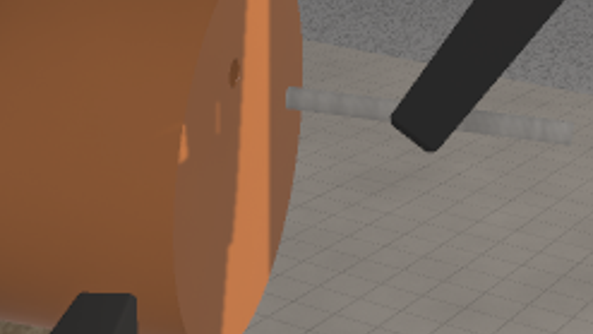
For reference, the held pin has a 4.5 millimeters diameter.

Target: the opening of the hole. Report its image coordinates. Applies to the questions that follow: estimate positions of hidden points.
(234, 73)

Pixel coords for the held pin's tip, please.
(288, 97)

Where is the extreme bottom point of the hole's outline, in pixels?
(232, 88)

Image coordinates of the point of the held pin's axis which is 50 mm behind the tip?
(542, 130)

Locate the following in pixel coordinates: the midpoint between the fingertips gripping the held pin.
(417, 129)

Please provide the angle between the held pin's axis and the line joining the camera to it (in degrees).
75 deg

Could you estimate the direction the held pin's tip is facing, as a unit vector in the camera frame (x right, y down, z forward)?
[-0.96, -0.12, 0.25]

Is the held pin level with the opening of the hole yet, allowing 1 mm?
no

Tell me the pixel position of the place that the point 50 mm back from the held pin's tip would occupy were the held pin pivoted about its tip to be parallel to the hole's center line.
(542, 130)

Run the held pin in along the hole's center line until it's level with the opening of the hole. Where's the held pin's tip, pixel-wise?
(236, 90)

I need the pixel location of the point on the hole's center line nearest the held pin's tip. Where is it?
(287, 79)

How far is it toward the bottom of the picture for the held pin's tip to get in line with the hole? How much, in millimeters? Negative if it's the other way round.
-3

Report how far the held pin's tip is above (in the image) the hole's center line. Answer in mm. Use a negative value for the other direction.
-3

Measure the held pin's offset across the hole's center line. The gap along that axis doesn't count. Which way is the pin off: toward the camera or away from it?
Away from the camera, 3 mm.
